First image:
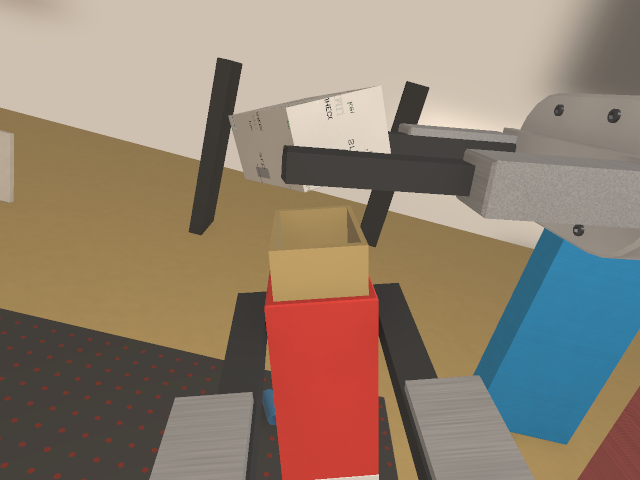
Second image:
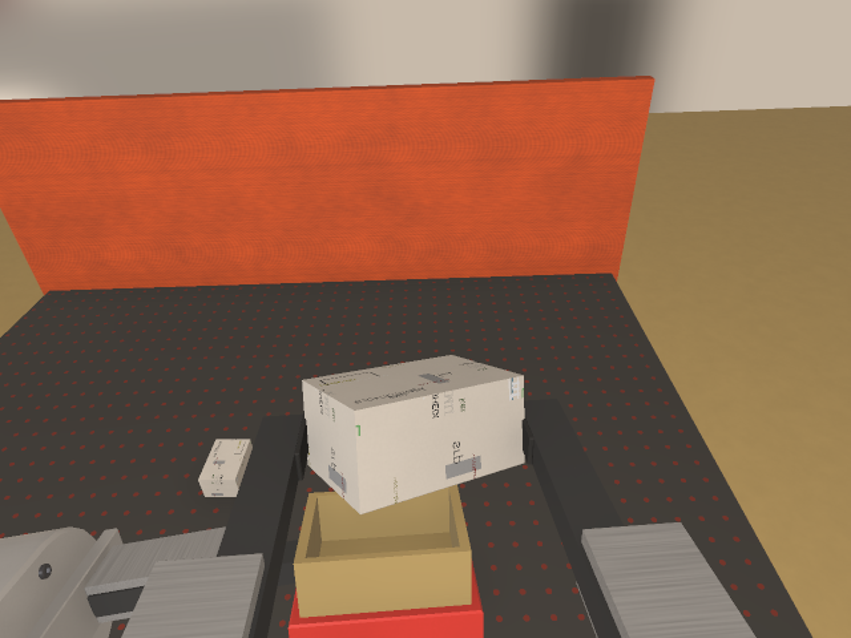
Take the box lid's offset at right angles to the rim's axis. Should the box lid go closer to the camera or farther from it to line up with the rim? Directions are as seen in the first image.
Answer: Closer
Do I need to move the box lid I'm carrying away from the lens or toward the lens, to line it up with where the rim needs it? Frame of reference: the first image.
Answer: I need to move it toward the lens.
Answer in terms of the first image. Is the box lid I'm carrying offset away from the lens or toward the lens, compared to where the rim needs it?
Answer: It's offset away from the lens.
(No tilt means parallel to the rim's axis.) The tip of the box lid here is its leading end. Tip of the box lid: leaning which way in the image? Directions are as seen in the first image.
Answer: Right
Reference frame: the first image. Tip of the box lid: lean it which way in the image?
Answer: Left
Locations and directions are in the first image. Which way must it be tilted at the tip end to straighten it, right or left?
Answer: left
